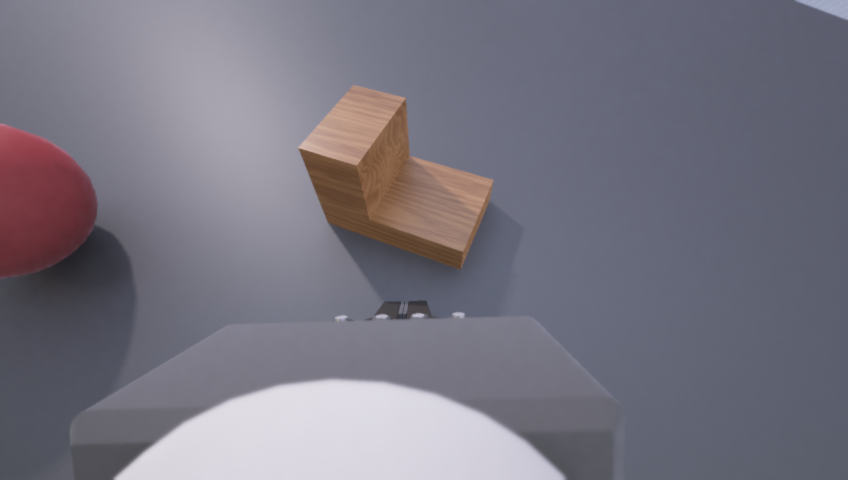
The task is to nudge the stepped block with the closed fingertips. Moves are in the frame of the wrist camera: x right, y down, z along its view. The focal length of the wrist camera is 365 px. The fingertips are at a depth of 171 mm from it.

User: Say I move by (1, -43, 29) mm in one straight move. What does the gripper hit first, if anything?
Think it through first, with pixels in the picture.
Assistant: Path of the gripper's tip: (405, 312) to (409, 223)
Height above the table: 7 mm to 7 mm
After 30 mm, a finger hits the stepped block at (426, 247).
Answer: The stepped block
